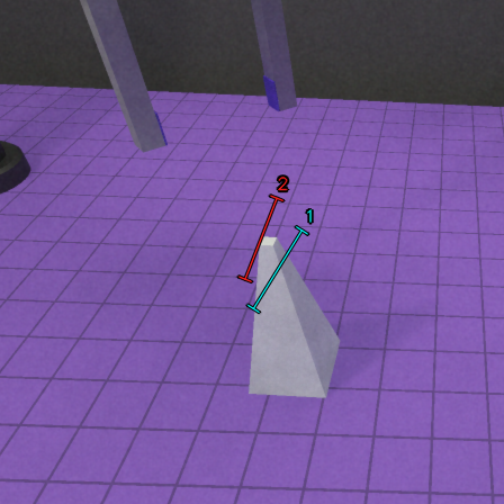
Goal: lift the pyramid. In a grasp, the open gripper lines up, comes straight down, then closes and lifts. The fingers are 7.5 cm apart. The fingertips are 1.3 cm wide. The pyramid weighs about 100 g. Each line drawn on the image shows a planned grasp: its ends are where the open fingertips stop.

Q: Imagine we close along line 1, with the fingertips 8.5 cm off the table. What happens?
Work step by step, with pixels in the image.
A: Open fingertips: (253, 308) and (301, 230)
Way in: clear.
The fingers overlap it by 2.4 cm from their tips.
Width at the pads: 1.9 cm
Once gripped, the pads press on it about 10° from head-on.
Weight: about 100 g
Center of mass: (289, 335), 0.0 cm horizontally from the middle of where it's gripped
The pads can hold that.
Answer: It's held firmly, and lifts cleanly.
